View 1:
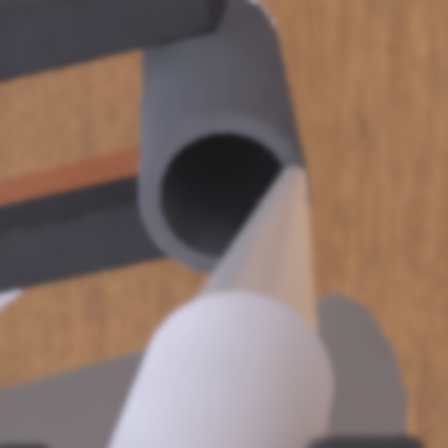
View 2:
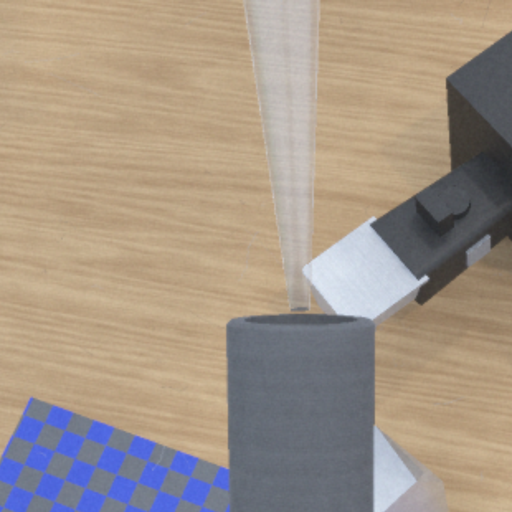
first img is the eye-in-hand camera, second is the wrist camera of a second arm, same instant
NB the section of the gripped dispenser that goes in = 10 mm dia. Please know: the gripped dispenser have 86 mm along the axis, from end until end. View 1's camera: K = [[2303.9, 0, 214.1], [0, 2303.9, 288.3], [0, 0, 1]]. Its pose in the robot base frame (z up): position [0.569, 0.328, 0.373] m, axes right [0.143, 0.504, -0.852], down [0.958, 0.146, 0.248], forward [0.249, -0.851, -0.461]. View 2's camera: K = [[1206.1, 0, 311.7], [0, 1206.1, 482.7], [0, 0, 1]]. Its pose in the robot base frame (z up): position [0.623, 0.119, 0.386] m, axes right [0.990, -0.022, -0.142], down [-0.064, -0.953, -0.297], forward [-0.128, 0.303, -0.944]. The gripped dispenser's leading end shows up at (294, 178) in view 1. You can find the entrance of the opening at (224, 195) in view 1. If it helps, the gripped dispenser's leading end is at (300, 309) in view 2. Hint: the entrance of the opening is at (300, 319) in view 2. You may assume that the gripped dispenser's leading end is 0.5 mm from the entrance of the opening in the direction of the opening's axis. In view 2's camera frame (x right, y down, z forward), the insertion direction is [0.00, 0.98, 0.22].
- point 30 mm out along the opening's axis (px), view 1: (236, 323)
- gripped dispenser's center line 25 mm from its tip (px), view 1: (268, 272)
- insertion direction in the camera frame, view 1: [-0.02, -0.33, 0.94]
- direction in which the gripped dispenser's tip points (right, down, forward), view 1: [0.11, -0.31, 0.94]
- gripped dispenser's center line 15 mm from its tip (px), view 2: (290, 152)
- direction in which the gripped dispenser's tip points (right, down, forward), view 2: [0.06, 0.94, 0.33]
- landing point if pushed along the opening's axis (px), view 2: (300, 314)
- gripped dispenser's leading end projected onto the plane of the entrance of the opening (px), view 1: (293, 176)
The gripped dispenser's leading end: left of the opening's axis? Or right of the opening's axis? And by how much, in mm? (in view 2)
0 mm
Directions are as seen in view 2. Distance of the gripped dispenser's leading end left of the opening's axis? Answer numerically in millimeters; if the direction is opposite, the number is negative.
0
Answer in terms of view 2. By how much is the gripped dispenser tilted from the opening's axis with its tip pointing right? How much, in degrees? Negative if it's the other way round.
+3
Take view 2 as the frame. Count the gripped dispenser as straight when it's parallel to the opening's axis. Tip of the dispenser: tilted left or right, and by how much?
Right by 3°
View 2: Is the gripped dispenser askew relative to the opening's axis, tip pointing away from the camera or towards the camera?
away
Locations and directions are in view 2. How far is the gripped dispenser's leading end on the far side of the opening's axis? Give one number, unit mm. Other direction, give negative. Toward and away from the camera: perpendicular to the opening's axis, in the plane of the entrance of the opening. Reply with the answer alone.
+6
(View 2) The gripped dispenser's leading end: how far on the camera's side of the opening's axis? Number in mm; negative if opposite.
-6
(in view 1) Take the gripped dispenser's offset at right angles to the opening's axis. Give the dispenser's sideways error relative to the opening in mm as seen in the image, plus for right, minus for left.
+6 mm
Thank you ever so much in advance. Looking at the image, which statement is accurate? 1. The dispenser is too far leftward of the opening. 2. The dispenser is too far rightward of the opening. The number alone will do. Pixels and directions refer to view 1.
2
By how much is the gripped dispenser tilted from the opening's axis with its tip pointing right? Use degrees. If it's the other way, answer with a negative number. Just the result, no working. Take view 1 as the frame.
+7
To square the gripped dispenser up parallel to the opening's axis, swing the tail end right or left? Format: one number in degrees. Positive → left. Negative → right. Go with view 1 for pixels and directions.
-7
